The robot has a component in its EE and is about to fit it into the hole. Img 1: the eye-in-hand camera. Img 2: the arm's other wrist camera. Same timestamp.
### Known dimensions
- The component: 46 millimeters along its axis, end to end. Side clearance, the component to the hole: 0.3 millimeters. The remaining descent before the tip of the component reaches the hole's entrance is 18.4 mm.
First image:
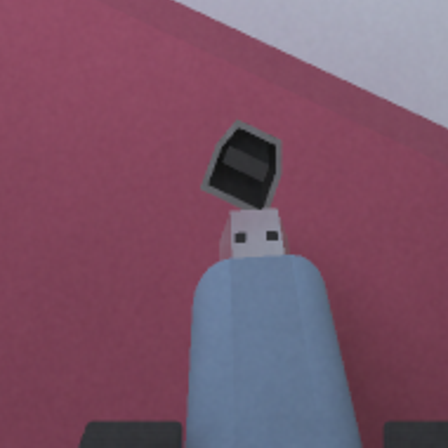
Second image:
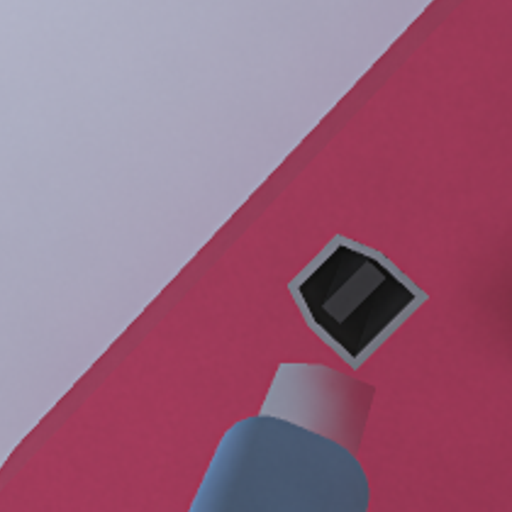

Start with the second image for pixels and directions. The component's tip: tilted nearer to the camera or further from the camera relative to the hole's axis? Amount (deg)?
further, 1°
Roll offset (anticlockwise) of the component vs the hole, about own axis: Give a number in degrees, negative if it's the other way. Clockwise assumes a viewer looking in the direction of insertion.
23
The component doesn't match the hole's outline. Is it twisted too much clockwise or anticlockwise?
anticlockwise
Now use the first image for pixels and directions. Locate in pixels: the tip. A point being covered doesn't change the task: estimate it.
(253, 246)
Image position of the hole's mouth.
(246, 166)
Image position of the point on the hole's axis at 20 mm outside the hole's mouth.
(249, 248)
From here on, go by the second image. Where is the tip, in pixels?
(315, 412)
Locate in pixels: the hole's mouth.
(352, 296)
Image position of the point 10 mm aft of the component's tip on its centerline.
(286, 493)
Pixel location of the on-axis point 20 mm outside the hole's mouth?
(301, 427)
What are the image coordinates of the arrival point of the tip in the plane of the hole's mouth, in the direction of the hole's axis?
(359, 293)
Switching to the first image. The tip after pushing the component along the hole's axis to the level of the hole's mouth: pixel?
(250, 170)
